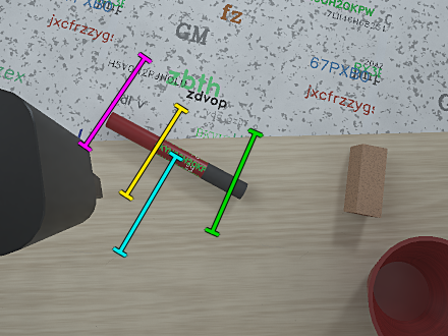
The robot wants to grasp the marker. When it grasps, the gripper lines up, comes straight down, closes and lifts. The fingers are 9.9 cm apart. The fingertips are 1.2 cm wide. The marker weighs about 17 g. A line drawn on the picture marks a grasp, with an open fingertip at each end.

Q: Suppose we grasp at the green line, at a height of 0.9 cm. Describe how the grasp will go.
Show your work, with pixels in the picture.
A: Open fingertips: [212, 232] and [255, 132]
Way in: clear.
The fingers overlap it by 0.7 cm from their tips.
Width at the pads: 1.5 cm
Once gripped, the pads press on it about 5° from head-on.
Weight: about 17 g
Center of mass: [175, 155], 5.9 cm horizontally from the middle of where it's gripped
The pads can hold that.
Answer: It's held firmly, and lifts cleanly.
